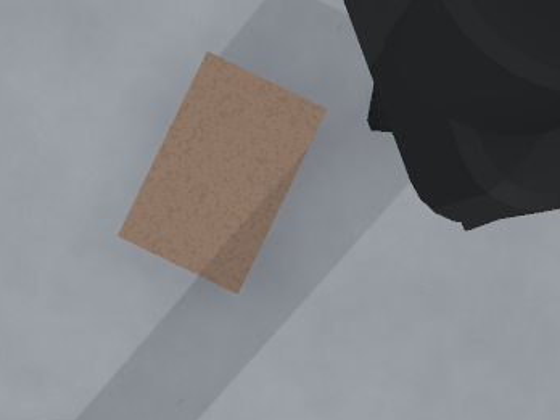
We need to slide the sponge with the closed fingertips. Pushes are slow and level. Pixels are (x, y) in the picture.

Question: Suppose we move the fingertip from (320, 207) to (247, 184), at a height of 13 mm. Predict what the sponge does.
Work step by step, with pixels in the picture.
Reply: In the picture, it goes mostly left.
The center of mass is at (222, 176).
The push's line passes through the center of mass.
Pushing left, through the center of mass, slides it with almost no turn.
Answer: It slides along with almost no turn.
